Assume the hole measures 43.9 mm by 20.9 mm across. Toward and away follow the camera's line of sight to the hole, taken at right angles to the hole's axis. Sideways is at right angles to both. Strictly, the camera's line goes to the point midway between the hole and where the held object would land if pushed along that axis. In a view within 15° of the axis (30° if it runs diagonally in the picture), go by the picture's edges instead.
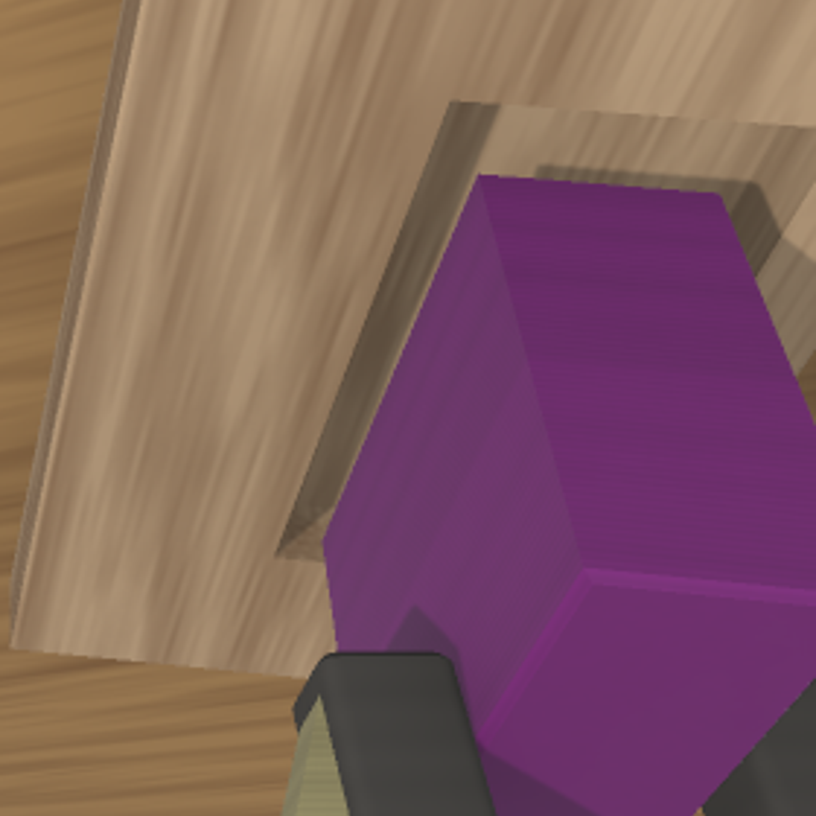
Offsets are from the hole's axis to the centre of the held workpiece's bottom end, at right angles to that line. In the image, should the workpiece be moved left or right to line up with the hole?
Right
